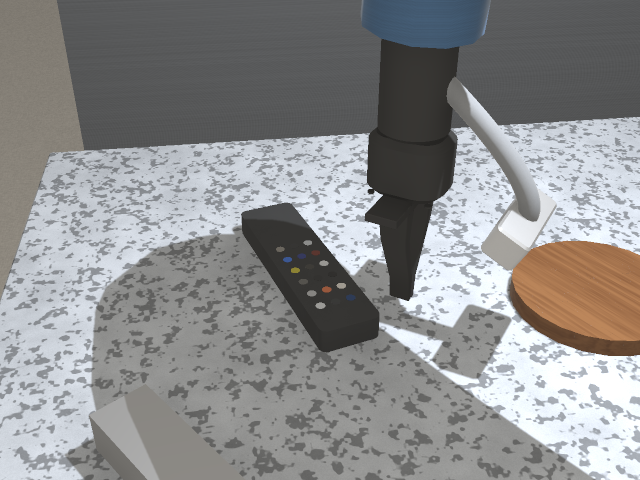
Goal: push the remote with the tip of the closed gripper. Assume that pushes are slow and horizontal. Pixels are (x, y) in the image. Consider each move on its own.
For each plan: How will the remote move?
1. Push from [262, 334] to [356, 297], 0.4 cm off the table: It slides, and turns counterclockwise by about 30° (seen from above).
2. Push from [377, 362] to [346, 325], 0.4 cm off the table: It slides along with almost no turn.
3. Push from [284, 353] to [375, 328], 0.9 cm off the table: It slides, and turns counterclockwise by about 20° (seen from above).
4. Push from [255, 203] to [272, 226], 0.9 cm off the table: It slides along with almost no turn.
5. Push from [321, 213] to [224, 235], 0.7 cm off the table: It slides, and turns counterclockwise by about 35° (seen from above).
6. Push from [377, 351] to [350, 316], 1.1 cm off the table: It slides along with almost no turn.
